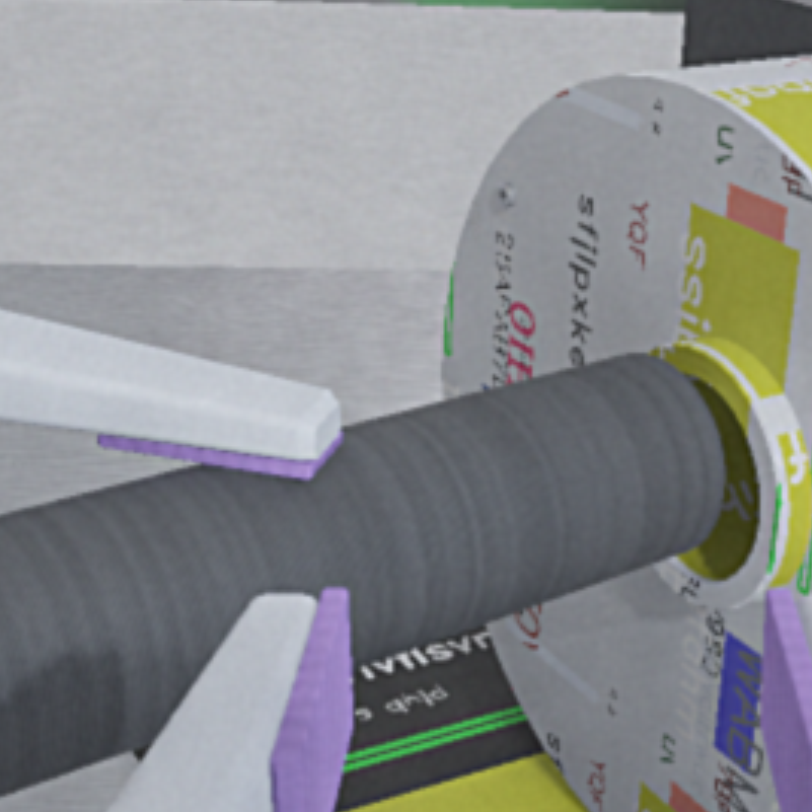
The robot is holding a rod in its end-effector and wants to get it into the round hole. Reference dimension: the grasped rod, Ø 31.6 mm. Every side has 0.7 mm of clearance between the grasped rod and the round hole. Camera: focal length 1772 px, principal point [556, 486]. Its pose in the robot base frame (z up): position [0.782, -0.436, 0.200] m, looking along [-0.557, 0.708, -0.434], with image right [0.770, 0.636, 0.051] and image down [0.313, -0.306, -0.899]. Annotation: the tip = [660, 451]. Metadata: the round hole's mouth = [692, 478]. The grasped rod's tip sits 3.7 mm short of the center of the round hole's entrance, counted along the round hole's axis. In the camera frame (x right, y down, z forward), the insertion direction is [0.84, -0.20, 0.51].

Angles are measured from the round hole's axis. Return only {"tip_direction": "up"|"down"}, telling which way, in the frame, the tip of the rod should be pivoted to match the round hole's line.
{"tip_direction": "down"}

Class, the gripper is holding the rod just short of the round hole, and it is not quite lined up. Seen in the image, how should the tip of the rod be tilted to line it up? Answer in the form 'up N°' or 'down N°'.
down 3.0°

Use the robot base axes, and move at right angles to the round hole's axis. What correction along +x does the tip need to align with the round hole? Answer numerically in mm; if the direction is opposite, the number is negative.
3.4

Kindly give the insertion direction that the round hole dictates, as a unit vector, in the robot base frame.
[0.30, 0.95, 0.00]

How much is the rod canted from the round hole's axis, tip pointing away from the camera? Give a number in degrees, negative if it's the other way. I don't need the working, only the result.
6.2

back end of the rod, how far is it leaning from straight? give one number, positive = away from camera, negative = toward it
-6.2°

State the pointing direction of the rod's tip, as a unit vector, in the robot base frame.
[0.18, 0.98, -0.01]

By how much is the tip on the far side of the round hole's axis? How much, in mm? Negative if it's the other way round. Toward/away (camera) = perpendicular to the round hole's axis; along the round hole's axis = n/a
1.2

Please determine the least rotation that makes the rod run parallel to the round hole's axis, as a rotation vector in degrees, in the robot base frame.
[1, 0, -7]

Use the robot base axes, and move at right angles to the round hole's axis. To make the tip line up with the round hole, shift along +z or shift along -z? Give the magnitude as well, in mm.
-z, 3.8 mm

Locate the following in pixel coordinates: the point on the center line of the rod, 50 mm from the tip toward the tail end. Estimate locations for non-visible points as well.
[391, 534]

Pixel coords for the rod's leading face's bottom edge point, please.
[685, 538]

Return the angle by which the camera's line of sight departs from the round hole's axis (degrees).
55.0°

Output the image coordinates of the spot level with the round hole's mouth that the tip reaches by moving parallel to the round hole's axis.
[680, 446]

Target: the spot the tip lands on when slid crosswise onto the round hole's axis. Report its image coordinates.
[672, 483]
